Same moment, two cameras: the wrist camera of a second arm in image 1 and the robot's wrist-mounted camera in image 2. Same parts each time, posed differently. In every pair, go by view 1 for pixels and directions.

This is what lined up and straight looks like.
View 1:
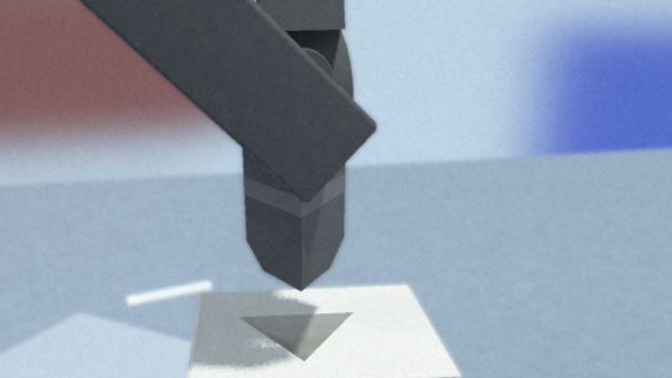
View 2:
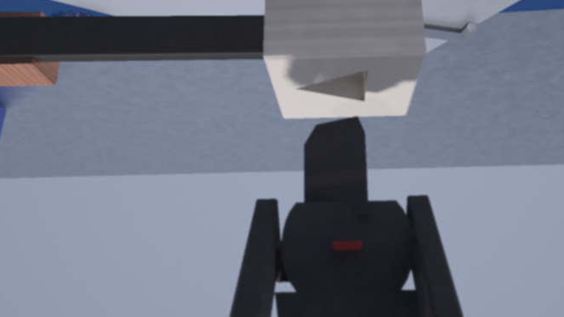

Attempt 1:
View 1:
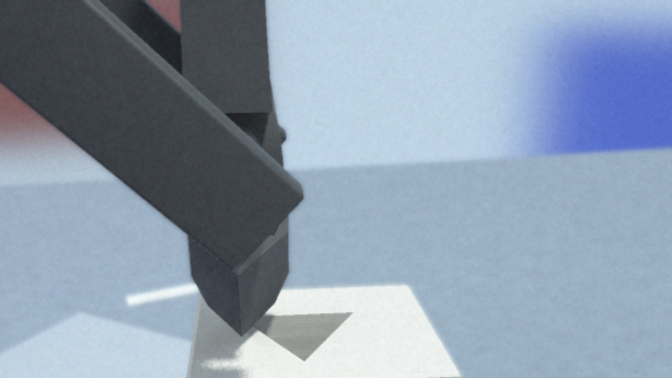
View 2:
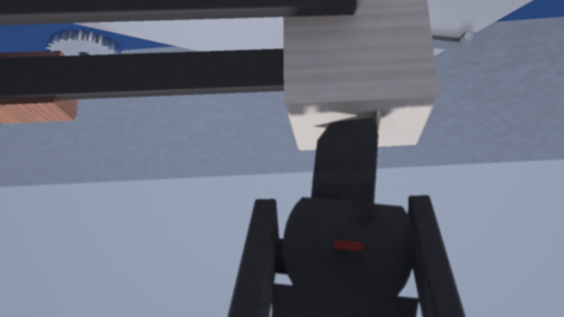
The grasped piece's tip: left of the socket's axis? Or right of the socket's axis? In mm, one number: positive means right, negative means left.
-8.4

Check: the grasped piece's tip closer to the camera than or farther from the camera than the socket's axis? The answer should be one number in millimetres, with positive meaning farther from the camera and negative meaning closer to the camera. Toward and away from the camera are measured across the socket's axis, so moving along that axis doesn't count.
-0.4

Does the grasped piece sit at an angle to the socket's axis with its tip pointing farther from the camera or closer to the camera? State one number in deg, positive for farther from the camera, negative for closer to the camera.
8

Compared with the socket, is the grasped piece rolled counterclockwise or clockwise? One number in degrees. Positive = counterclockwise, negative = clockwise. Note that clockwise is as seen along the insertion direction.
0

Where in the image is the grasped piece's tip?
[241, 314]

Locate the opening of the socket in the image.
[298, 328]

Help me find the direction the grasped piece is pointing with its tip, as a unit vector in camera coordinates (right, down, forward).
[0.01, 0.86, 0.52]

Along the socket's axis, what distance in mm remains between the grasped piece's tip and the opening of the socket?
2.7 mm

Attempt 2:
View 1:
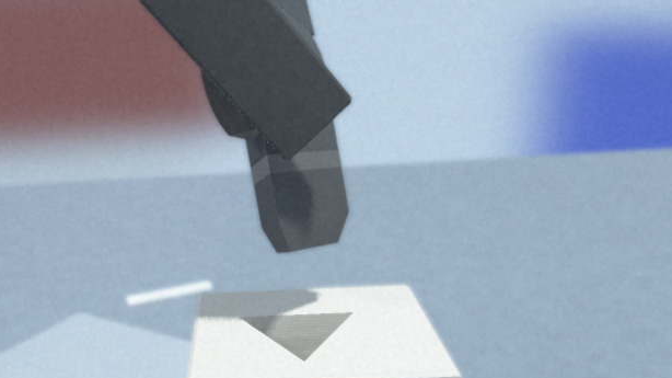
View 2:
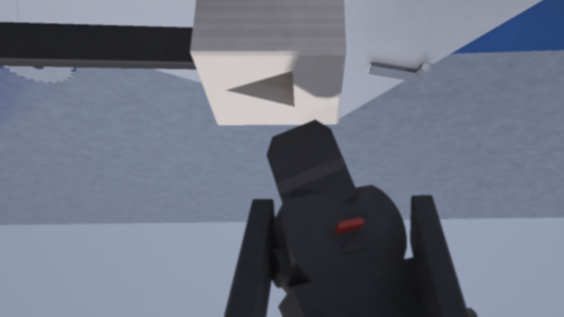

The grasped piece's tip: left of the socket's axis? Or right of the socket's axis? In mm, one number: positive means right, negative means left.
0.6

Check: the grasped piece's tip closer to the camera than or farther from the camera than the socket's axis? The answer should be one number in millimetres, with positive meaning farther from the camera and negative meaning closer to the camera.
6.0

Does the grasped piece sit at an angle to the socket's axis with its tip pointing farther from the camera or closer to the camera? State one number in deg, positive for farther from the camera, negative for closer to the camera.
-18

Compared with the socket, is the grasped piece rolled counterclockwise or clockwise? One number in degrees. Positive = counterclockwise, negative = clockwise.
-19

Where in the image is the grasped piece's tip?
[301, 249]

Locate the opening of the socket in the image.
[298, 328]

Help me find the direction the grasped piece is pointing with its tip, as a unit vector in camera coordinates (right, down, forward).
[0.18, 0.98, 0.09]

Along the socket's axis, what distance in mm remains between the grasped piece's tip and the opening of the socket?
10.4 mm

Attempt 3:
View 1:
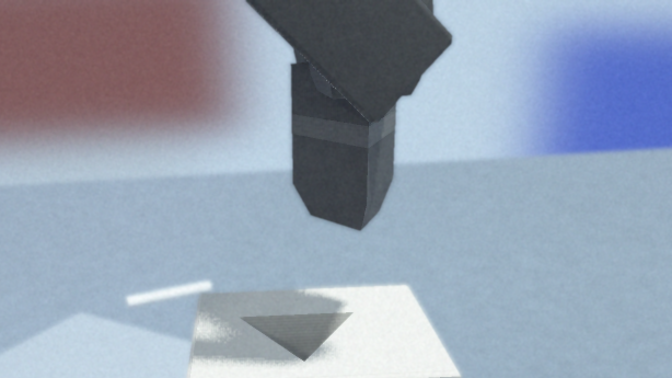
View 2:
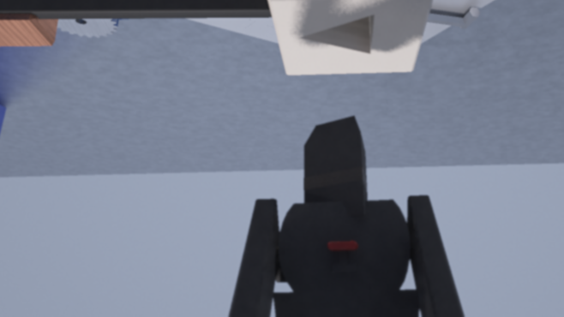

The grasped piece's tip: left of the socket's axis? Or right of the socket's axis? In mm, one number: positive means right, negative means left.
7.3

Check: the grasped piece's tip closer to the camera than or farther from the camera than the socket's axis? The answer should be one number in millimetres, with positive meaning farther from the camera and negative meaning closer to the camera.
-0.8

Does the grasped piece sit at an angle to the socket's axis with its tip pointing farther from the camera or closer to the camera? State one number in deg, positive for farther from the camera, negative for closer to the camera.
0

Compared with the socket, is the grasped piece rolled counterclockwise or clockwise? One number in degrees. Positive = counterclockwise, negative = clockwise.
6

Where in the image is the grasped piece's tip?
[350, 219]

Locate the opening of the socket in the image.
[298, 328]

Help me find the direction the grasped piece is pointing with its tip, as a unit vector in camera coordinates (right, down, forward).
[0.02, 0.92, 0.39]

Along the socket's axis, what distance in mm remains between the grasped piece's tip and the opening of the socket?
17.1 mm
